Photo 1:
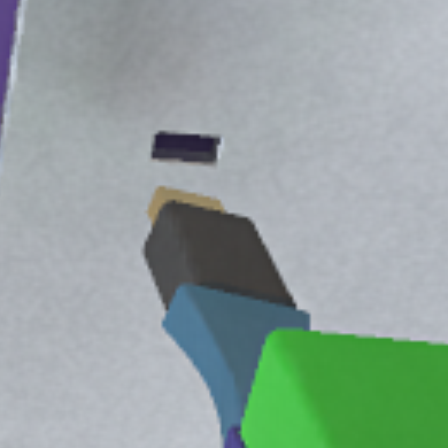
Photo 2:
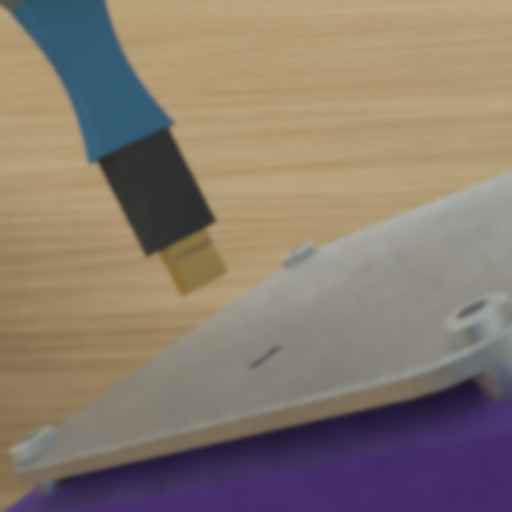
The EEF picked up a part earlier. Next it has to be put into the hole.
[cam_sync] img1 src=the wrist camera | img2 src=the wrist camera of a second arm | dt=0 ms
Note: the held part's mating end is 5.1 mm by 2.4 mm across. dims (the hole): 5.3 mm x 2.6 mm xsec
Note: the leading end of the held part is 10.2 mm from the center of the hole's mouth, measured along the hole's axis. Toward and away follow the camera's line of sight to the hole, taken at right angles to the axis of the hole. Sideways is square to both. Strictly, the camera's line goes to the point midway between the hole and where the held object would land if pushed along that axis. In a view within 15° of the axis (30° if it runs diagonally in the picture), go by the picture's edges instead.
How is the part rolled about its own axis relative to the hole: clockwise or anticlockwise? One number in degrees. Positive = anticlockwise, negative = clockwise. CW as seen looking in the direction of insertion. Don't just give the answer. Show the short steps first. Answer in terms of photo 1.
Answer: Across its tip, its midline runs from x=151, y=196 to x=213, y=211
Matched to the hole, that would run from x=149, y=202 to x=214, y=205
So it's rolled about 11° clockwise
Final answer: -11
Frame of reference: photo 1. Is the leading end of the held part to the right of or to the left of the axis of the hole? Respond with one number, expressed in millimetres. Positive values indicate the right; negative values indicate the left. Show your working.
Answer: Tip at x=182, y=204, hole at x=186, y=148
Gap along the axis ≈ 10.2 mm
Pushed straight in, it lands at x=163, y=142
Its miss has a component of 20.3 px to the left
Scale that way ≈ 12.33 px/mm
Offset = 20.3 / 12.33 = 1.6 mm
Final answer: -1.6
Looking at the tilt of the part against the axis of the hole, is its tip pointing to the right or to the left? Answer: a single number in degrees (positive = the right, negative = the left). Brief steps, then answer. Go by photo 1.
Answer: Tip at x=182, y=204
20 mm back along its center line: x=246, y=345
If it were straight, that would be at x=227, y=348
The difference has a component of 19.4 px to the right
At about 14.95 px/mm, that's 19.4 / 14.95 = 1.3 mm
Its rear end leans asin(1.3 / 20) = 4° that way, so its tip points to the left
Final answer: -4
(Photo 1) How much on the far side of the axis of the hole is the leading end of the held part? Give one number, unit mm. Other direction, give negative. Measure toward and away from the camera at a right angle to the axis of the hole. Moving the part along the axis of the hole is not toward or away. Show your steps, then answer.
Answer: Photo 1: tip at x=182, y=204, hole at x=186, y=148
Photo 2: tip at x=205, y=284, hole at x=264, y=356
Let g be the gap along the axis, d the offset away from photo 1's camera, and s the offset to the right in photo 1
s ≈ -1.6 mm
In photo 1 it looks 4.1 mm out along the axis: 0.51 g + 0.86 d + 0.01 s = 4.1
In photo 2 it looks 9.9 mm out along the axis: 0.98 g - 0.09 d + 0.16 s = 9.9
Solving: g = 10.2 mm, d = -1.3 mm
Final answer: -1.3
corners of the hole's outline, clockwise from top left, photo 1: x=156, y=132, x=221, y=138, x=215, y=165, x=151, y=159
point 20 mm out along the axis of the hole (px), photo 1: x=229, y=277
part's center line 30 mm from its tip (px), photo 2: x=75, y=33
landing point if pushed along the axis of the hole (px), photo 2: x=251, y=366
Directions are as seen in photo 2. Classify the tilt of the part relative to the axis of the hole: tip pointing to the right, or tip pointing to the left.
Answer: left
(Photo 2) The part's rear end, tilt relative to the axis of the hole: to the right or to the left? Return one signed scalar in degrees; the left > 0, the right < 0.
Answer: -2
